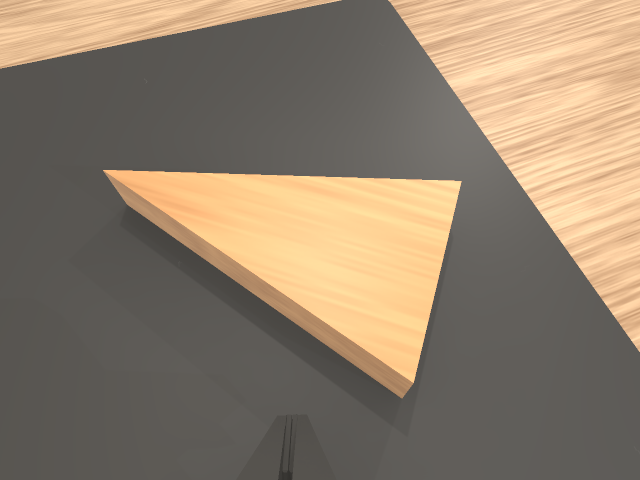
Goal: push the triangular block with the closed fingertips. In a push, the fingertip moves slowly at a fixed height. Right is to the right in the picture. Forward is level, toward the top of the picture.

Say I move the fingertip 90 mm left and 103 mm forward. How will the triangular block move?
It slides along with almost no turn.
